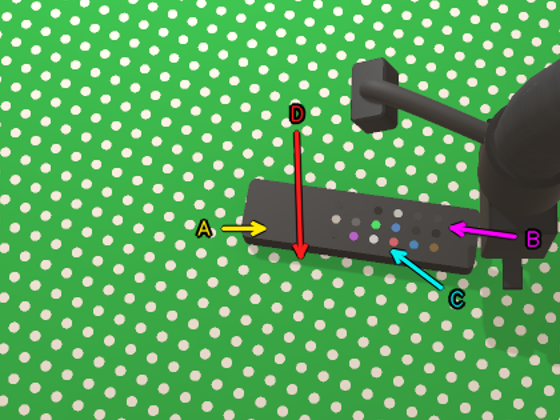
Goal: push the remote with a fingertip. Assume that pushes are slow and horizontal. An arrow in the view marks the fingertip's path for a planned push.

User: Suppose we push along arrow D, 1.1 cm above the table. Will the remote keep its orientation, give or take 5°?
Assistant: No.
